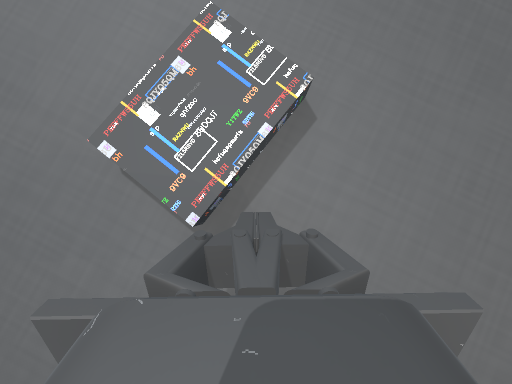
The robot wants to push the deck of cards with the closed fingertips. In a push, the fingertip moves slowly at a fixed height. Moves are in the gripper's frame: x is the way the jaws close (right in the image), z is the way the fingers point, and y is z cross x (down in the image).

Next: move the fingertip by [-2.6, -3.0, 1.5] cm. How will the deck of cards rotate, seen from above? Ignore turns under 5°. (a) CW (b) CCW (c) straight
a

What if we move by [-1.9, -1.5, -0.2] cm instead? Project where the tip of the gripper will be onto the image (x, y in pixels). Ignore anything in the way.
[215, 206]

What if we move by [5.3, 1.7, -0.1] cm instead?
[356, 257]
